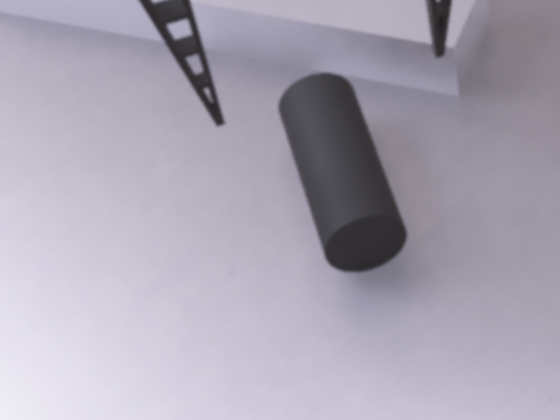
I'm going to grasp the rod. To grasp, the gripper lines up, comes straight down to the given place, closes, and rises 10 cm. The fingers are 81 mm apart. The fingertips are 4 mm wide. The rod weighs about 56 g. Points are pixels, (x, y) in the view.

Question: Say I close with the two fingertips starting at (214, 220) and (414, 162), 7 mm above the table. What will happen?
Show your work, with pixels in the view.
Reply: Way in: clear.
The fingers overlap it by 25 mm from their tips.
Width at the pads: 31 mm
Once gripped, the pads press on it head-on.
Weight: about 56 g
Center of mass: (340, 169), 1 mm horizontally from the middle of where it's gripped
The pads can hold that.
Answer: It's held firmly, and lifts cleanly.
